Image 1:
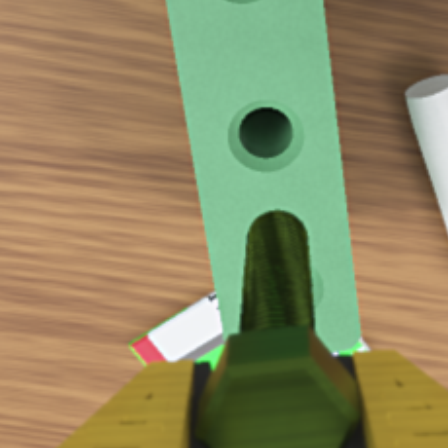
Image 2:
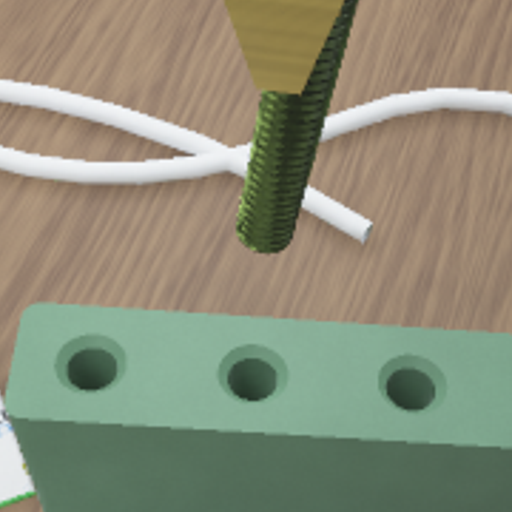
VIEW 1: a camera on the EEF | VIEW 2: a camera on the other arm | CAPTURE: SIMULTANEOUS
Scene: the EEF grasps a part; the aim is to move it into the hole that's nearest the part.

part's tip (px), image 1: [277, 238]
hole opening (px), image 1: [266, 136]
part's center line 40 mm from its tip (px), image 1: [277, 383]
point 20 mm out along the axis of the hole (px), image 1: [268, 185]
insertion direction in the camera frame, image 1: [-0.04, -0.39, 0.92]
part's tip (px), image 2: [264, 232]
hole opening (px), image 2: [253, 374]
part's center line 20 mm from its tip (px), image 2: [291, 118]
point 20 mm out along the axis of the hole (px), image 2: [259, 303]
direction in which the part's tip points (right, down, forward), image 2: [-0.17, 0.49, 0.85]
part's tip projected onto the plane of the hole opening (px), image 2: [251, 377]
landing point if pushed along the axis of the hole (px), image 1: [270, 137]
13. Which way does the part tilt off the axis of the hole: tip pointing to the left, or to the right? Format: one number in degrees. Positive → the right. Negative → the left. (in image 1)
1
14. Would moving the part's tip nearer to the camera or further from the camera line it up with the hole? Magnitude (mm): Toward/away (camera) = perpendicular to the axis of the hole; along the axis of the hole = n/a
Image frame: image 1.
nearer, 0.1 mm
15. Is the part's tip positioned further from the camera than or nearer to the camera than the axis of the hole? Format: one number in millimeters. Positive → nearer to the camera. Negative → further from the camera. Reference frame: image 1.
-0.1
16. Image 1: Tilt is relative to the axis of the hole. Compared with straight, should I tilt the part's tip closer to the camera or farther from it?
Closer to the camera.
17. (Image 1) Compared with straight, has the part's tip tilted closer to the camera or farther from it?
Farther from the camera.
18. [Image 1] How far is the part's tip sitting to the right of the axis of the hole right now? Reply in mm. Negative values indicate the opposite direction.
0.7
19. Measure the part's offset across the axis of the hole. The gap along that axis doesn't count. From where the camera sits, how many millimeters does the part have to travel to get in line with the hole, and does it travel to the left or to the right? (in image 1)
0.7 mm, to the left
